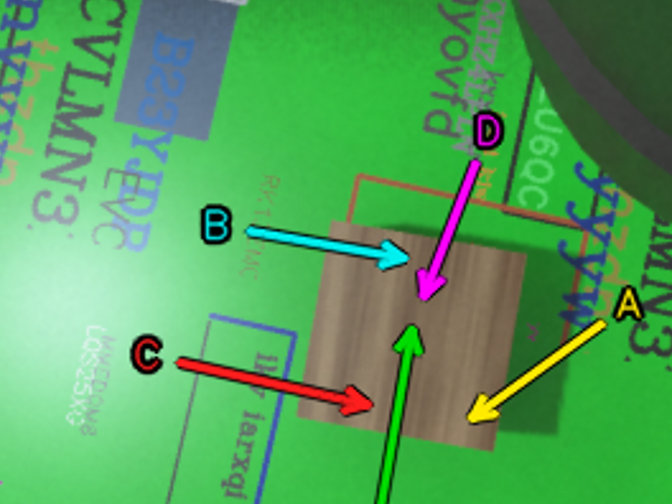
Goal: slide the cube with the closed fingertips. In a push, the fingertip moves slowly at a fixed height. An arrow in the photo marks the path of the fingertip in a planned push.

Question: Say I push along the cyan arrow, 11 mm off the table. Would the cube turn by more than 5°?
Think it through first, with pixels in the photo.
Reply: The push goes from (250, 231) to (403, 258).
In the photo, it goes mostly right.
The center of mass is at (410, 332).
The push's line passes above the center of mass.
Pushing right, above the center of mass, turns it clockwise.
Answer: Yes.
